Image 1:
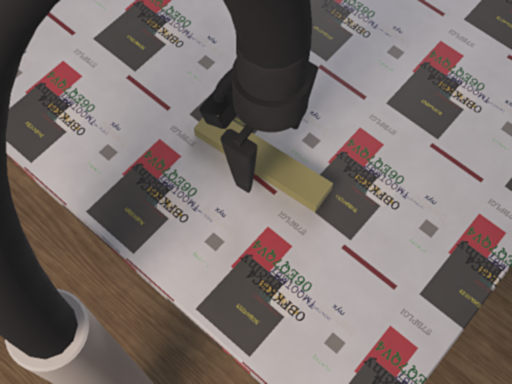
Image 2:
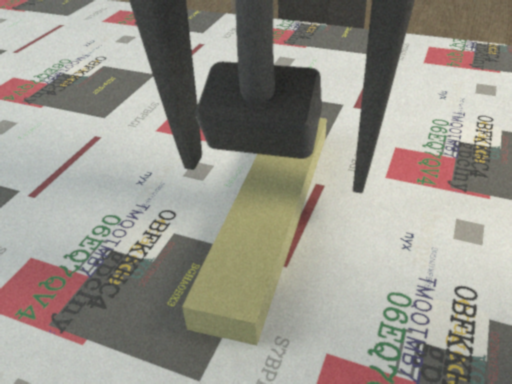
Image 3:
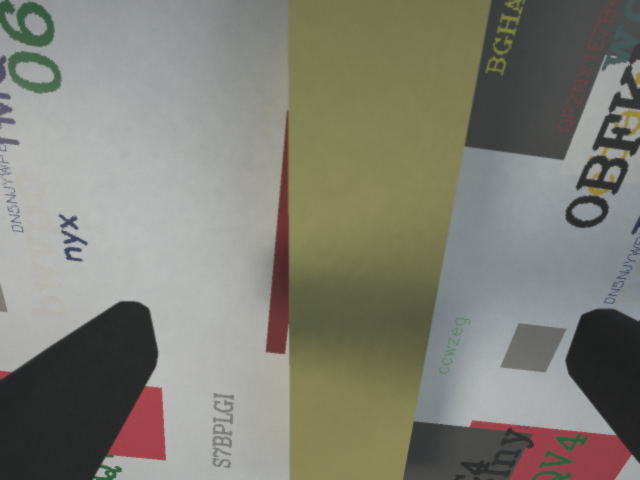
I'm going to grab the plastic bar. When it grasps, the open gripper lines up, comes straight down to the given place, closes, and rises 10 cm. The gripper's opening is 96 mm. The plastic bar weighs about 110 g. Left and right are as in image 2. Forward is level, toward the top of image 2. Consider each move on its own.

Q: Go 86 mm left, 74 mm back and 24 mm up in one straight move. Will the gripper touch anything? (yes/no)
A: no

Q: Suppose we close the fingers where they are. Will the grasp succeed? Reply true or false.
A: false

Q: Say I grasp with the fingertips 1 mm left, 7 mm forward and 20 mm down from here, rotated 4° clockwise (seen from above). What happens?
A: It's held firmly, and lifts cleanly.

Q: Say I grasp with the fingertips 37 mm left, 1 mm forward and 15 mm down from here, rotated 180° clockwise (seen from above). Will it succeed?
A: No

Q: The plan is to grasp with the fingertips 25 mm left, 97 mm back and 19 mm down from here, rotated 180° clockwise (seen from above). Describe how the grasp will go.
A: It's held firmly, and lifts cleanly.

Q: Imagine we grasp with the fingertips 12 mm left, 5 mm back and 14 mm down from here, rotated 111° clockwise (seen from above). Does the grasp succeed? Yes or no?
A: No

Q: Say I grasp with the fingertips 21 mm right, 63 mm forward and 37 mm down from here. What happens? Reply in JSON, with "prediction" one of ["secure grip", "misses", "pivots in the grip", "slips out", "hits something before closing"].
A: {"prediction": "hits something before closing"}
